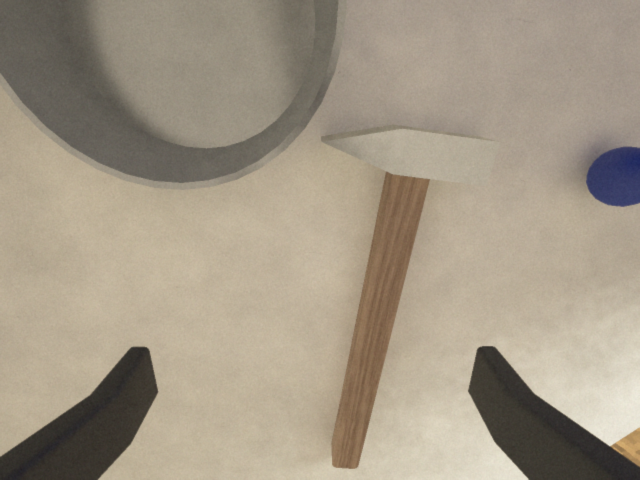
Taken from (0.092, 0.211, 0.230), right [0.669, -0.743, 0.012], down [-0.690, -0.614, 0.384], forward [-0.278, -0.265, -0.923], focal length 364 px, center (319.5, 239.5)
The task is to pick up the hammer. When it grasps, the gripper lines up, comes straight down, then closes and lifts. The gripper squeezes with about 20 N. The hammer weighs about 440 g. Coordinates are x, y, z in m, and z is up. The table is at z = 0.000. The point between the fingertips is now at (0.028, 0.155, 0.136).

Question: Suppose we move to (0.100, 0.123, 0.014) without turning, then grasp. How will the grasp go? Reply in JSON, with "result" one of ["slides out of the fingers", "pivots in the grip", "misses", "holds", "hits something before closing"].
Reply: {"result": "holds"}
